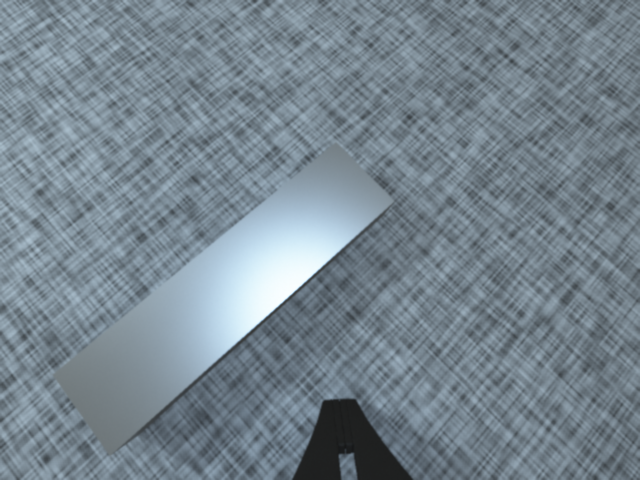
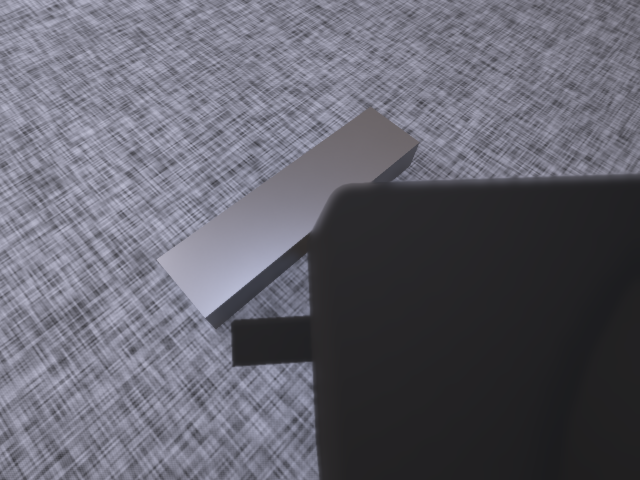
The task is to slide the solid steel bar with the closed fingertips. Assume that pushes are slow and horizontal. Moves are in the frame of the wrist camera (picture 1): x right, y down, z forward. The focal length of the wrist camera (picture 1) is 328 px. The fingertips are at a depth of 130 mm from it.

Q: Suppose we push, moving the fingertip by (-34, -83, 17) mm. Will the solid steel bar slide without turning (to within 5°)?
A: No

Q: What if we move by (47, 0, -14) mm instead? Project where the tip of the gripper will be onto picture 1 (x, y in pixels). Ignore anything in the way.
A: (474, 421)

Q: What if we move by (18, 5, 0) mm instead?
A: (383, 414)

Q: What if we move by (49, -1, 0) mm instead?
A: (462, 399)
